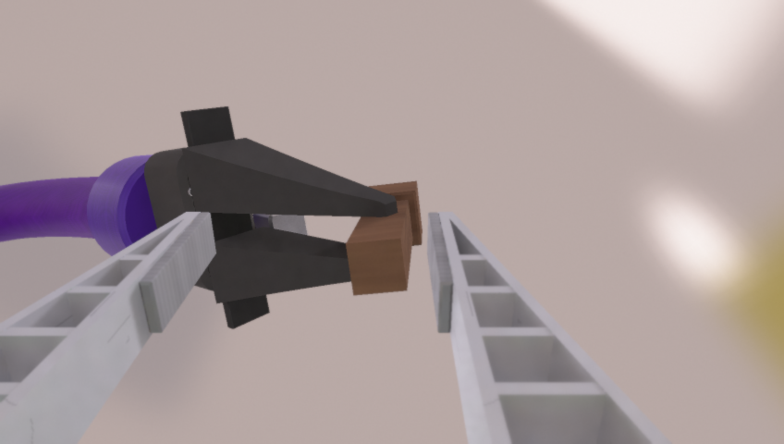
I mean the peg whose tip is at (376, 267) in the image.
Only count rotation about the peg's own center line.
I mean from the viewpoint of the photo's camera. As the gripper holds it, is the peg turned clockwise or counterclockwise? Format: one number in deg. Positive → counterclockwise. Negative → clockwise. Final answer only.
-0.7
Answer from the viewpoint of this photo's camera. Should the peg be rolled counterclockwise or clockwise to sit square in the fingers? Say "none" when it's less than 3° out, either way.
none
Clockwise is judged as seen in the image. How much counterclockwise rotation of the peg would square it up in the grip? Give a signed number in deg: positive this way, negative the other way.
0.7
